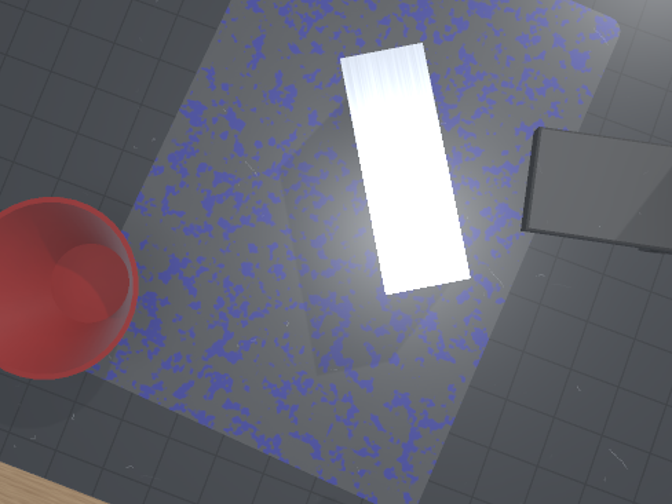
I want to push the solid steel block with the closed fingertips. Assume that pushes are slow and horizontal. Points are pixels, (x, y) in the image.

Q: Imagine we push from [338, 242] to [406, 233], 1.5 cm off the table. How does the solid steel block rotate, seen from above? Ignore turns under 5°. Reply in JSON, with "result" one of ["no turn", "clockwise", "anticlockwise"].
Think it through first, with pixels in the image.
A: In the image, it goes mostly right.
The center of mass is at [404, 175].
The push's line passes below the center of mass.
Pushing right, below the center of mass, turns it counterclockwise.
Answer: {"result": "anticlockwise"}
